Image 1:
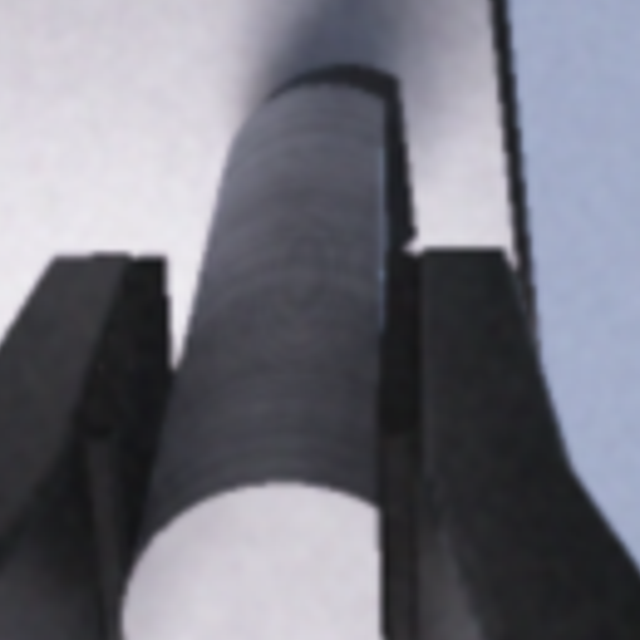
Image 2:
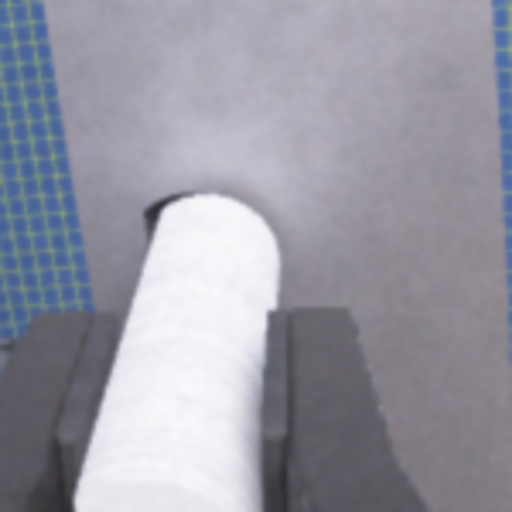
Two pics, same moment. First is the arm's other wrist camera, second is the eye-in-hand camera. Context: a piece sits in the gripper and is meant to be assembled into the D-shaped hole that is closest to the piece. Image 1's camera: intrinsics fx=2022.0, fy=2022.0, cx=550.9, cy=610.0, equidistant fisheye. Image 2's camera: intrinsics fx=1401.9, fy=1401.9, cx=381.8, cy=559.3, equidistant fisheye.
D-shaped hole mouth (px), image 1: (347, 165)
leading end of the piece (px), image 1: (325, 183)
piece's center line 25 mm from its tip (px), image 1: (312, 319)
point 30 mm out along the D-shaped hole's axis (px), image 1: (333, 328)
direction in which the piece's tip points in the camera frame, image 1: [-0.07, -0.53, 0.85]
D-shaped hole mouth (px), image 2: (194, 262)
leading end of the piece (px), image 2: (207, 264)
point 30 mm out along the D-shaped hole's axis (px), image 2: (170, 378)
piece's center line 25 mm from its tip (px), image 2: (187, 360)
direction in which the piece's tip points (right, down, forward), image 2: [-0.04, -0.53, 0.85]
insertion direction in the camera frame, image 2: [-0.05, -0.53, 0.85]
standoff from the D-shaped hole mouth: 2.3 mm
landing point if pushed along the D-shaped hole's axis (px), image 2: (208, 257)
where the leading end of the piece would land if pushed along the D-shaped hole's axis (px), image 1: (326, 173)
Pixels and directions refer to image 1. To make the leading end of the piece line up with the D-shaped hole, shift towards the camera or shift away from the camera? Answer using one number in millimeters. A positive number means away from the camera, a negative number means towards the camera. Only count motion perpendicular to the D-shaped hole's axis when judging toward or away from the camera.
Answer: -0.7
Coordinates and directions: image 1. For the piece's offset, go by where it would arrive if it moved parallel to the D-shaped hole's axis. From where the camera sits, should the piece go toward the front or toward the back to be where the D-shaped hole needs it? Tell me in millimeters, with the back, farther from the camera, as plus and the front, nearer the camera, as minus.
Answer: -0.7 mm
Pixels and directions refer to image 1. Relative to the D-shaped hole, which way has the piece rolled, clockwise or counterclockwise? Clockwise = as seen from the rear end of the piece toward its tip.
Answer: clockwise
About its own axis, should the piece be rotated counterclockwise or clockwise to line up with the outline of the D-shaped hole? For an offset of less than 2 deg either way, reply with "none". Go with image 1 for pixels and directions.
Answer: counterclockwise
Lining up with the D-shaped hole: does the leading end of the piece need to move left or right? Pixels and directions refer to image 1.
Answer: right
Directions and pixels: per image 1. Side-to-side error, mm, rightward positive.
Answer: -1.5 mm
